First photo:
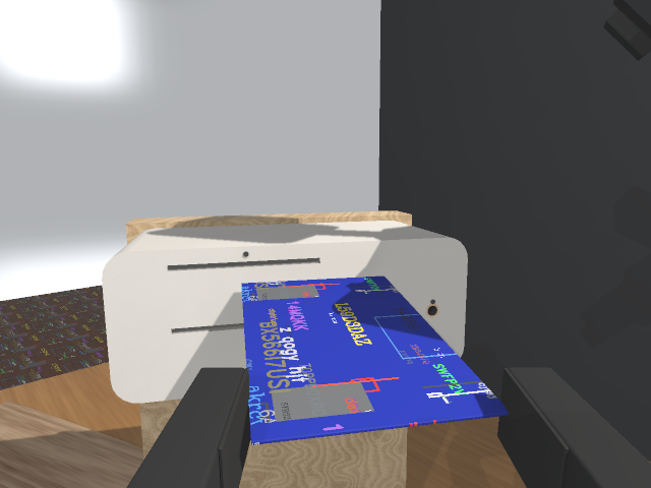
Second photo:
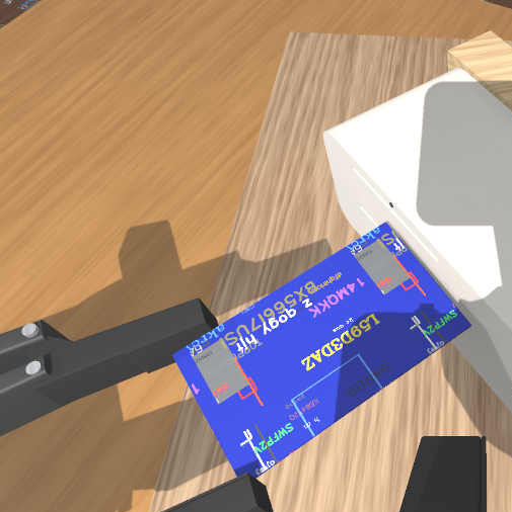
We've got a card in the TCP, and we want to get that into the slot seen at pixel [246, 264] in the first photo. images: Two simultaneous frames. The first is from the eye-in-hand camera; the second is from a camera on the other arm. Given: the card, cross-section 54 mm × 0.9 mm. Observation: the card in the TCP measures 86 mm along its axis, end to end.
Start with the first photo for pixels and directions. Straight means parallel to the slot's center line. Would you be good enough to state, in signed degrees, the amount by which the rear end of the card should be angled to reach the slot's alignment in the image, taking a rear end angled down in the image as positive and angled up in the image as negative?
-7°
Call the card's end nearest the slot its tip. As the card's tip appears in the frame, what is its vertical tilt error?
Tip tilted up
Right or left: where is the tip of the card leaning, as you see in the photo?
right
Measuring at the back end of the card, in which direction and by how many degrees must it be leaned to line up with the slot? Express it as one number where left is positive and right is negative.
-2°
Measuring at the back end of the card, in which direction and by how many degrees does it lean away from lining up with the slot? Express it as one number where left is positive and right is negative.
+2°
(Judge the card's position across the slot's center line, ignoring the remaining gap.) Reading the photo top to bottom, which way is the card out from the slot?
Toward the bottom
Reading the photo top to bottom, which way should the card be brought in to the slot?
Toward the top
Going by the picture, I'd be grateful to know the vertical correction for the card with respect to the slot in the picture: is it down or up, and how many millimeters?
Up, 6.6 mm
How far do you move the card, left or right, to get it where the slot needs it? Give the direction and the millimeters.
24.9 mm left
